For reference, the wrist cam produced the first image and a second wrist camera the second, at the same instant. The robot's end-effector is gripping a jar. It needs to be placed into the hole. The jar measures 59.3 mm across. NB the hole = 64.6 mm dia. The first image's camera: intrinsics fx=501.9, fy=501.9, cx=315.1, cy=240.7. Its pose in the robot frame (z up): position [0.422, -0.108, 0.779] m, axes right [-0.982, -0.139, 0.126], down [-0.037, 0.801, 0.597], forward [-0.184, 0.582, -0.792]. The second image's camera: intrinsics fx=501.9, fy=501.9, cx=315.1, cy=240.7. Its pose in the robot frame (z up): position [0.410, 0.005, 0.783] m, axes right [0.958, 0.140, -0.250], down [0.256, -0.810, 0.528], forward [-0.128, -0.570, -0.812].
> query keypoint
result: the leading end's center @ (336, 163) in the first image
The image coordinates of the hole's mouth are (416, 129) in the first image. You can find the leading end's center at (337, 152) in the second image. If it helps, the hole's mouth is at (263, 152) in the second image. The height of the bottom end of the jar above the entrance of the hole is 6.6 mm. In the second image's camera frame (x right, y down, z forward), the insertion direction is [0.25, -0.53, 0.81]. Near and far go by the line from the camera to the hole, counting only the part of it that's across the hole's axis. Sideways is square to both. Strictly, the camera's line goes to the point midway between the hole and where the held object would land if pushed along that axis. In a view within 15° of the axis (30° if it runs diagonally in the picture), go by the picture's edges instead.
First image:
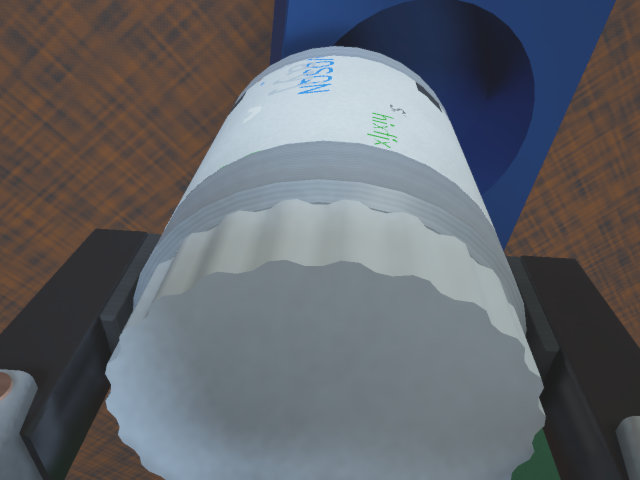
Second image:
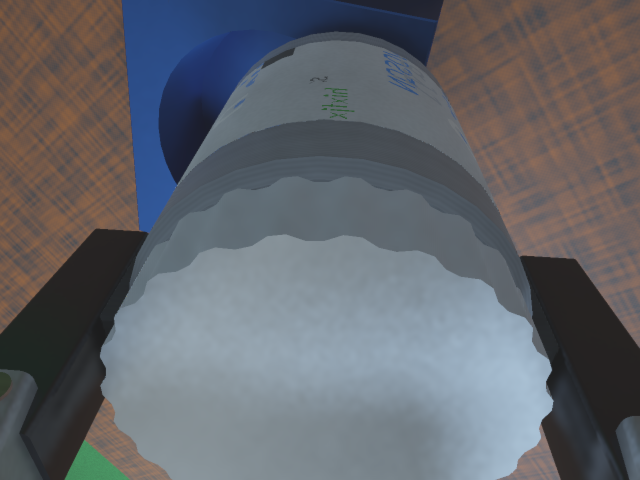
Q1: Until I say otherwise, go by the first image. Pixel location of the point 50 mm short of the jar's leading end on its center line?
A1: (328, 288)

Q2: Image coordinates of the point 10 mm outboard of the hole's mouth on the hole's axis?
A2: (427, 145)

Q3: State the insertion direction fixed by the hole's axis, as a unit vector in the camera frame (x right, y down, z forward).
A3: [-0.13, -0.60, 0.79]

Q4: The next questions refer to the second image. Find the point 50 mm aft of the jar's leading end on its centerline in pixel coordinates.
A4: (329, 275)

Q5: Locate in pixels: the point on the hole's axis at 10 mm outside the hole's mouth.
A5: (251, 166)

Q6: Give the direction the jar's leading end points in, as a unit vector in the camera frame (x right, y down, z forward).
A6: [0.06, -0.57, 0.82]

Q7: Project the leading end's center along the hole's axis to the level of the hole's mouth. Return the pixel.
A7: (342, 142)

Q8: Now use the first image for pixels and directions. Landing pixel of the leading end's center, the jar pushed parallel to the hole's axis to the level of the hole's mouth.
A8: (332, 151)

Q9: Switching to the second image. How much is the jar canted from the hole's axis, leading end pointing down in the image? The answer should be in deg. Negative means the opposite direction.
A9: -2

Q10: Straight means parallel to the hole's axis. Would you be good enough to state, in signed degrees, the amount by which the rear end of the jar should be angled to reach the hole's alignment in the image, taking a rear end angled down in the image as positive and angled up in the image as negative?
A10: -2°

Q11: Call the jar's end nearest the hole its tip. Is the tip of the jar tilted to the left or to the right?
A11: The tip is tilted to the left.

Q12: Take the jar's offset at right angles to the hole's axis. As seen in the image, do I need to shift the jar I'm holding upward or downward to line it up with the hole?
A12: downward

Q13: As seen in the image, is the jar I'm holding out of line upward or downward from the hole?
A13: upward

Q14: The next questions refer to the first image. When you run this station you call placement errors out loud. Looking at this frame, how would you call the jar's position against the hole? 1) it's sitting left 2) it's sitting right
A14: 1

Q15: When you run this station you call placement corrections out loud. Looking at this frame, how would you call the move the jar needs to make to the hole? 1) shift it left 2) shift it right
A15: 2

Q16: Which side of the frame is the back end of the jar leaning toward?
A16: Left

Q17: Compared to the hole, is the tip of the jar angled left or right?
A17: Right.
